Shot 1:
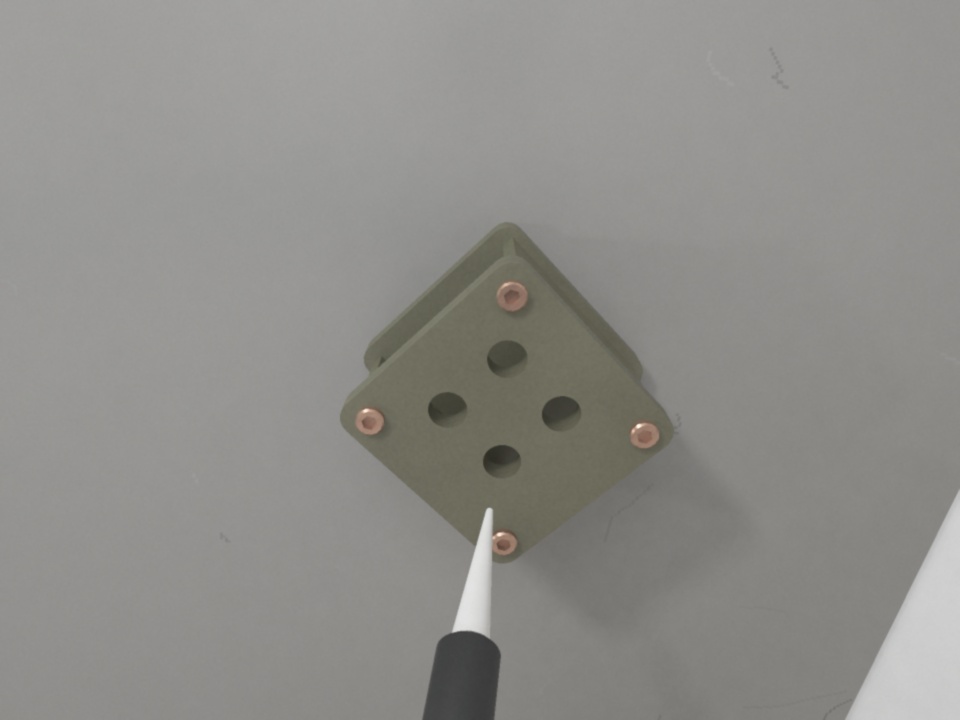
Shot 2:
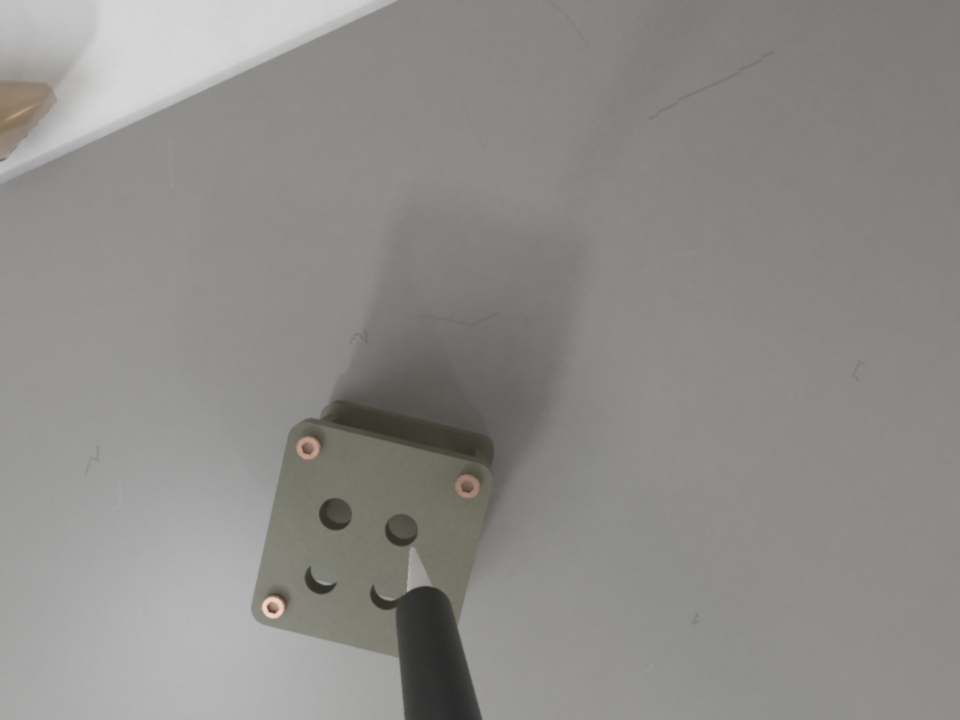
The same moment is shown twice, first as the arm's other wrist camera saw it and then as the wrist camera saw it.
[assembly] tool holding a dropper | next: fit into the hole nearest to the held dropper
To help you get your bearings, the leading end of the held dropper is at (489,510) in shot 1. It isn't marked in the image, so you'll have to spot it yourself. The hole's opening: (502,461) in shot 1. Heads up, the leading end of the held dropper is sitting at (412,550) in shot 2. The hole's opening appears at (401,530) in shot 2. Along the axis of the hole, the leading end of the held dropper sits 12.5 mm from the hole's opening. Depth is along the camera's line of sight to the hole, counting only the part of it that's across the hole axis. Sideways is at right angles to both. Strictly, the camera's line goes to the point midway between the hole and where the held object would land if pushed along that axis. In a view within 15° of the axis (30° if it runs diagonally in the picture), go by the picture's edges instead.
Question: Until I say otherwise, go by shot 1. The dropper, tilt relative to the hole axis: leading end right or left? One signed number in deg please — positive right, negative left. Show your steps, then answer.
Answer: Leading end at (489,510)
30 mm back along its center line: (469,644)
If it were straight, that would be at (490,624)
The difference has a component of 22.2 px left
At about 6.62 px/mm, that's 22.2 / 6.62 = 3.4 mm
Its tail end leans asin(3.4 / 30) = 7° that way, so its leading end points right
Answer: 7
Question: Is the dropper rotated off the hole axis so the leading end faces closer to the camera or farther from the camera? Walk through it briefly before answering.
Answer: If it were straight, the dropper would be seen about 34° from end-on
It's seen about 42° from end-on
Its tail end leans 42 - 34 = 8° farther from the camera, so its leading end points closer to the camera
Answer: Closer
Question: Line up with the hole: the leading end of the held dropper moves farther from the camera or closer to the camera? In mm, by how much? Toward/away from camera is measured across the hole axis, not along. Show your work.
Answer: Shot 1: leading end at (489,510), hole at (502,461)
Shot 2: leading end at (412,550), hole at (401,530)
Let g be the gap along the axis, d the offset away from shot 1's camera, and s the offset to the right in shot 1
s ≈ -2.6 mm
In shot 1 it looks 9.0 mm out along the axis: 0.5 g + 0.87 d + 0.02 s = 9.0
In shot 2 it looks 2.9 mm out along the axis: 0.33 g - 0.8 d - 0.49 s = 2.9
Solving: g = 12.6 mm, d = 3.2 mm
Answer: Closer, 3.2 mm
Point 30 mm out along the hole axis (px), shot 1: (505,554)
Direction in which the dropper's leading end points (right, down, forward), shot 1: [0.11, -0.50, 0.86]
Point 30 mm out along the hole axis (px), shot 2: (380,579)
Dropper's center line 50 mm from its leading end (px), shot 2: (433,667)
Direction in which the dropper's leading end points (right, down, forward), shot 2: [-0.15, -0.09, 0.98]
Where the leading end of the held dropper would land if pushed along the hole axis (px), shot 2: (419,531)
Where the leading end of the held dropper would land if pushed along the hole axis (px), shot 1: (489,475)
